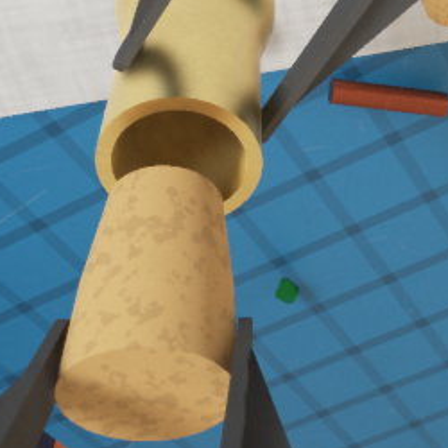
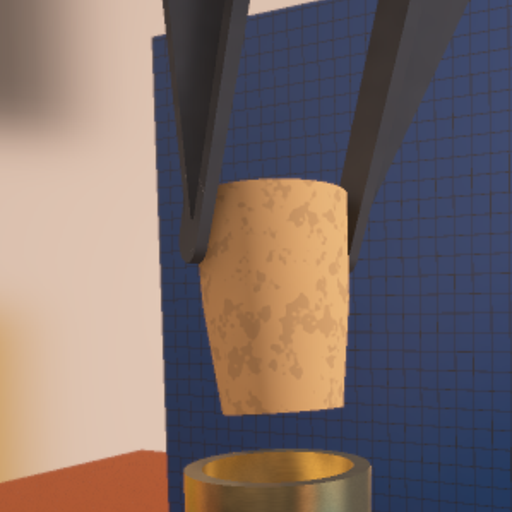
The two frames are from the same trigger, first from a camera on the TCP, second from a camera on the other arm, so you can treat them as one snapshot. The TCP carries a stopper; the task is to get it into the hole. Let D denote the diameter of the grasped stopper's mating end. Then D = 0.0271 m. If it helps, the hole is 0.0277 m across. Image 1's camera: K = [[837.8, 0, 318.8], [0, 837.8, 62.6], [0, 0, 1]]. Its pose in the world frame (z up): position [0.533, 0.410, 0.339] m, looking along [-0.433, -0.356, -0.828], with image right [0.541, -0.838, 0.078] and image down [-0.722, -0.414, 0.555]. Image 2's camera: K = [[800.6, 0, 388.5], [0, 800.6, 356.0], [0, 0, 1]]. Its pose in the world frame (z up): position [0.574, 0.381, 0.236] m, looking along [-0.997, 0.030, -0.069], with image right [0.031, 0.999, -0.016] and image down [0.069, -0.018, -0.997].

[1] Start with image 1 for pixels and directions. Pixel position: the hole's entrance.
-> (179, 164)
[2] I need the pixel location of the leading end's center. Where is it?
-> (165, 205)
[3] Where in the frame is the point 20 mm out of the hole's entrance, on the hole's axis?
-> (172, 234)
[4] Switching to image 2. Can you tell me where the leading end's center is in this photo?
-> (283, 410)
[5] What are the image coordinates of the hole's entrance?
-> (278, 465)
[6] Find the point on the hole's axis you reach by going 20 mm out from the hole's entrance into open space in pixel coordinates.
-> (277, 357)
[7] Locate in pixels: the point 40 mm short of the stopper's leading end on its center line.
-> (270, 197)
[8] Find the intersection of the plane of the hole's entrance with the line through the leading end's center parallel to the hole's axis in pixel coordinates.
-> (284, 462)
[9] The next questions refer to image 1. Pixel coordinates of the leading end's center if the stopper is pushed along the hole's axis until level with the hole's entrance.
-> (169, 172)
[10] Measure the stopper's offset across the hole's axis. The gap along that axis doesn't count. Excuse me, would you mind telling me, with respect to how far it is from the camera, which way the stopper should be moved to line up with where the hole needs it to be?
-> Nearer the camera
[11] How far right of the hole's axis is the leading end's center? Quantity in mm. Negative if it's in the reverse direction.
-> -1.8
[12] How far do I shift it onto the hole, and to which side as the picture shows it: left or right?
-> 1.8 mm to the right
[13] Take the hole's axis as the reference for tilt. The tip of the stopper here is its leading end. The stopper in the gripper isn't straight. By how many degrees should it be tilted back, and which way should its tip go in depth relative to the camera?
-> 6°, tip away from the camera
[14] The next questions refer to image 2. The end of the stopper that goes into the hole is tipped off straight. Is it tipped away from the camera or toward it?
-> toward
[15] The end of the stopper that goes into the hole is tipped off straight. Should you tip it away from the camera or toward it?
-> away
